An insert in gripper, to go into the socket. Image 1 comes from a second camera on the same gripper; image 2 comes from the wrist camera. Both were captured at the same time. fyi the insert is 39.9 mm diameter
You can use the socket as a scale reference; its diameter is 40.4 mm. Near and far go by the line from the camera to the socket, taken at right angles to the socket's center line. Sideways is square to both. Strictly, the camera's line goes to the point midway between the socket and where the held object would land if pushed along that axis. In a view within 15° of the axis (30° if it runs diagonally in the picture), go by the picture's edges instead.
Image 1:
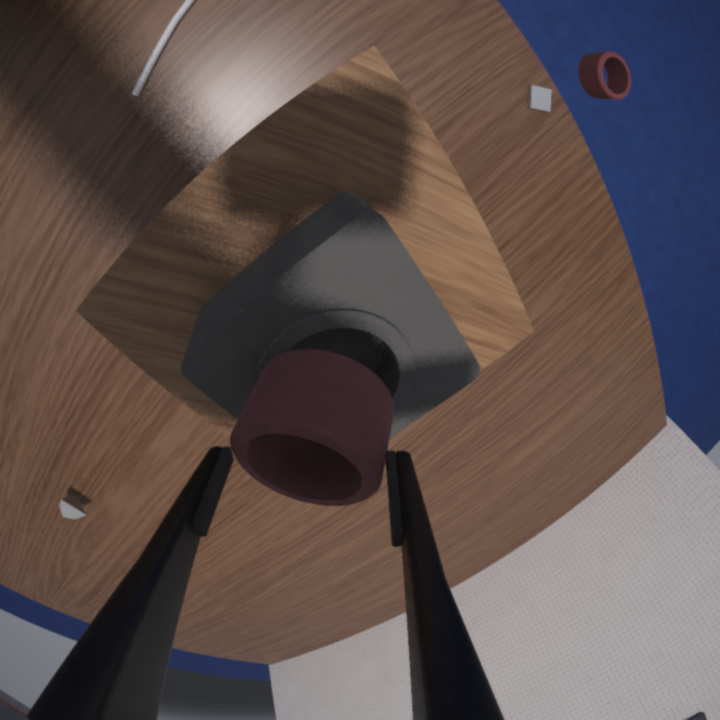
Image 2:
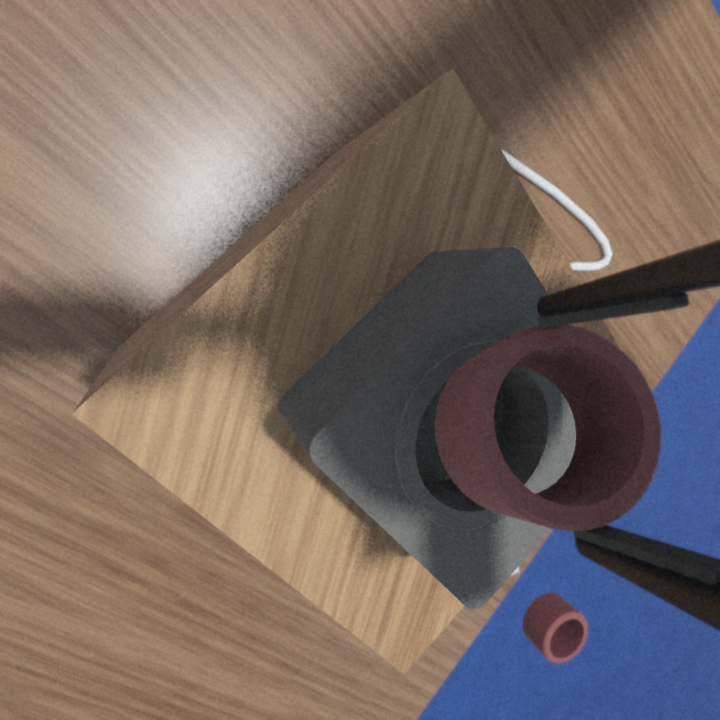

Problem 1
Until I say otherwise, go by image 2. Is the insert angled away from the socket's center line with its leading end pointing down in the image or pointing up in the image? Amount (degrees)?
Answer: Down, 13.0 degrees

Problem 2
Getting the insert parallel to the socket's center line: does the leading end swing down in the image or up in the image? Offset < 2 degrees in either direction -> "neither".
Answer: Up

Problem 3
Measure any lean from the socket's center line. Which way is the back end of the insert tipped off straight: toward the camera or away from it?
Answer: The back end is tipped toward the camera.

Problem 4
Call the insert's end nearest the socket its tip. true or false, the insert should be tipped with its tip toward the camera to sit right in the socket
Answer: true
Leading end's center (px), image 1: (325, 402)
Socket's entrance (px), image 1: (337, 385)
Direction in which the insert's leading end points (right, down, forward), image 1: [0.19, -0.65, 0.74]
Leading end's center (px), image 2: (515, 429)
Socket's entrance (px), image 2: (485, 438)
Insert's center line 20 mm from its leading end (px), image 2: (560, 424)
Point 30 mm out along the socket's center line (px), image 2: (572, 486)
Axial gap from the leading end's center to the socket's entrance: 10 mm
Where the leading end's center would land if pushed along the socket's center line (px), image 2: (491, 417)
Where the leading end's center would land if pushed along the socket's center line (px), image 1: (320, 382)
